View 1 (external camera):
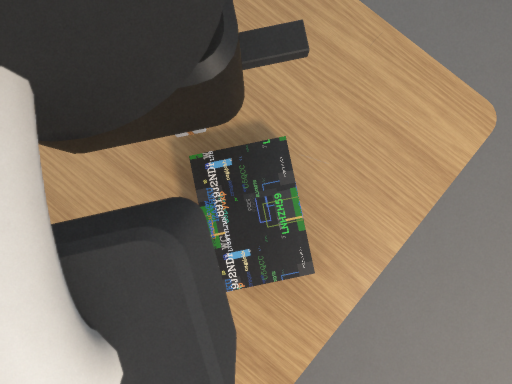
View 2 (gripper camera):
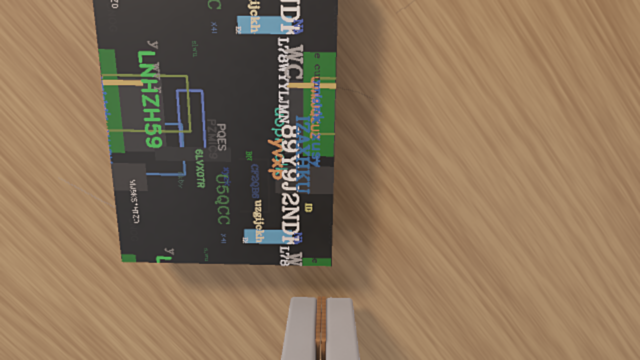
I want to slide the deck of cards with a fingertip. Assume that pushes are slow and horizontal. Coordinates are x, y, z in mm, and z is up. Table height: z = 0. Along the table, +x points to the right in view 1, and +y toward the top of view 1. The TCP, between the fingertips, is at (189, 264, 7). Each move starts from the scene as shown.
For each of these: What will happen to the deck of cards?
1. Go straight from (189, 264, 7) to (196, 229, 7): It slides, and turns counterclockwise by about 10° (seen from above).
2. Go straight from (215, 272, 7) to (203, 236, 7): It slides, and turns counterclockwise by about 10° (seen from above).
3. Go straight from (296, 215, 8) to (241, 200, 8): It slides, and turns clockwise by about 15° (seen from above).
